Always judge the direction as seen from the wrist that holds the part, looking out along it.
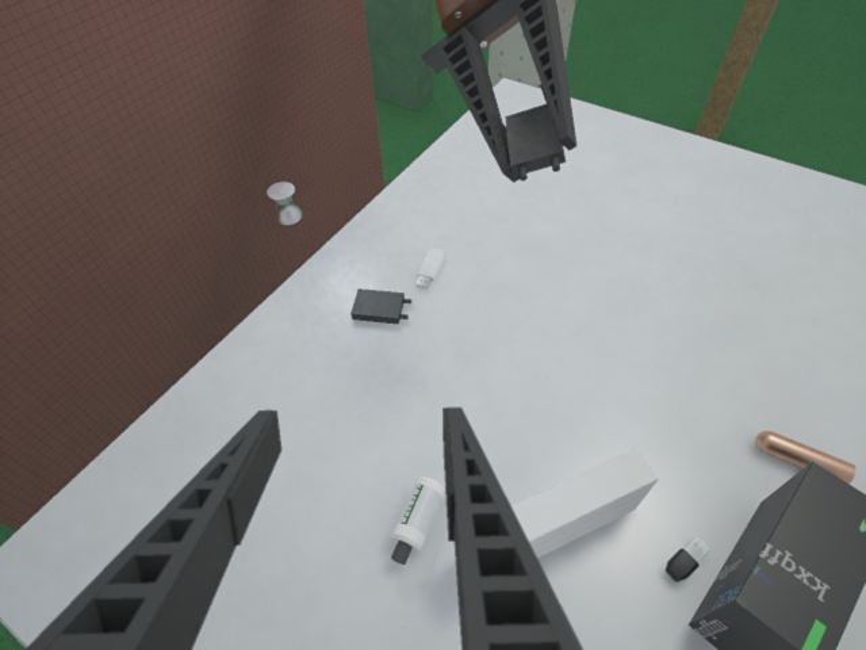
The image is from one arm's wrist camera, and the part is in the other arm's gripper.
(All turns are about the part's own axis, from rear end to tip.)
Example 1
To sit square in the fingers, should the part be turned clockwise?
yes
